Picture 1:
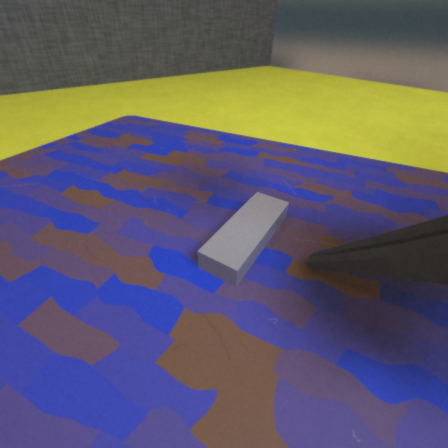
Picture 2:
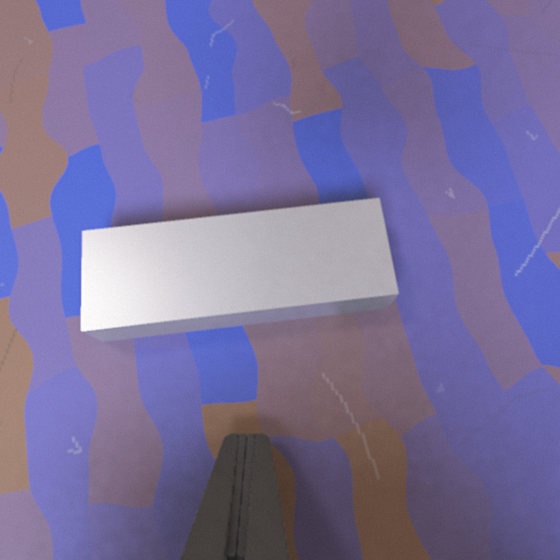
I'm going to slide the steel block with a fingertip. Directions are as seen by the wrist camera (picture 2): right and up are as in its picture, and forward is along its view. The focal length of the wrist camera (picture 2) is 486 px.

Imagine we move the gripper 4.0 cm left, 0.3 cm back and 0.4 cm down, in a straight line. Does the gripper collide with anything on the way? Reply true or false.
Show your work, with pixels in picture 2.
Path of the gripper's tip: [247, 438] to [84, 458]
Height above the table: 0.6 cm to 0.8 cm
Nothing is in the way.
Answer: false

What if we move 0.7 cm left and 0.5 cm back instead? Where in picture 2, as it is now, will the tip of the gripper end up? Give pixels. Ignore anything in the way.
[218, 445]
